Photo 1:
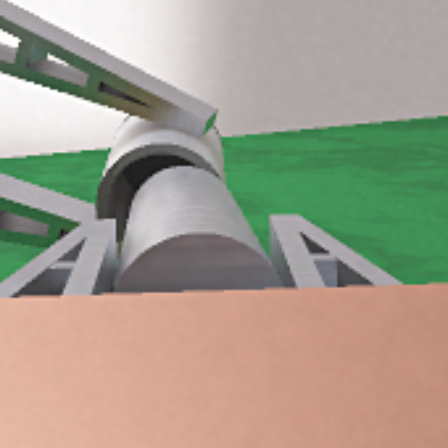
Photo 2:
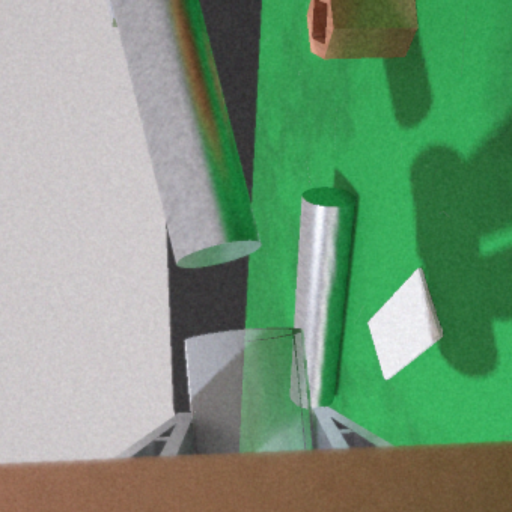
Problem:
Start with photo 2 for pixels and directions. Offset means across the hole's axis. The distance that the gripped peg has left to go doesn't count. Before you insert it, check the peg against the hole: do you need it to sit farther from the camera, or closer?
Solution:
Closer

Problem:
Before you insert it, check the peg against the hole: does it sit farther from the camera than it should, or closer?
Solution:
Farther

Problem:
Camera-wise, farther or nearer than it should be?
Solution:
Farther

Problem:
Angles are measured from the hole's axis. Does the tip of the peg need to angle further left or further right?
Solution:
Further left

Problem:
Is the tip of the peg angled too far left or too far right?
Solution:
Too far right

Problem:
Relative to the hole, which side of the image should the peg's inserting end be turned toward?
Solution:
Left

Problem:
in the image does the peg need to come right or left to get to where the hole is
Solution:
right
